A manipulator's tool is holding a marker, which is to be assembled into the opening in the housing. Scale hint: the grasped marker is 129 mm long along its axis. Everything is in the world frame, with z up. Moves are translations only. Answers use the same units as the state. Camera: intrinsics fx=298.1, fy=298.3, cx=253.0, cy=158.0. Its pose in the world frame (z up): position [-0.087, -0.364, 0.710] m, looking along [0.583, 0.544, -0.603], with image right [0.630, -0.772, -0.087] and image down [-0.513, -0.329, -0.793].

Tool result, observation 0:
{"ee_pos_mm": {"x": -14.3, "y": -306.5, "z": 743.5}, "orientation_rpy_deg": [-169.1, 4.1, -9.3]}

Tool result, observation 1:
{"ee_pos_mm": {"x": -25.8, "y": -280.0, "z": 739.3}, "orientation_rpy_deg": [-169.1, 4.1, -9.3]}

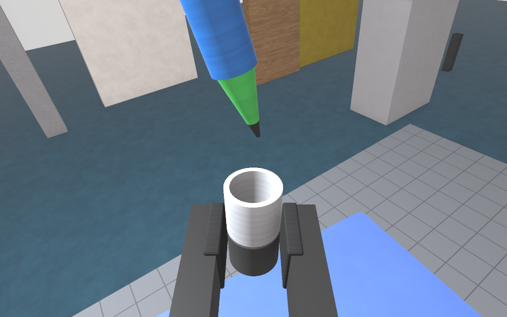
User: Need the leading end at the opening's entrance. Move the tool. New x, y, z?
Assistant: {"x": -40.7, "y": -288.2, "z": 727.5}
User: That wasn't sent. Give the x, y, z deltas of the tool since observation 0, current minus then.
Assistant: {"x": -11.5, "y": 26.5, "z": -4.2}
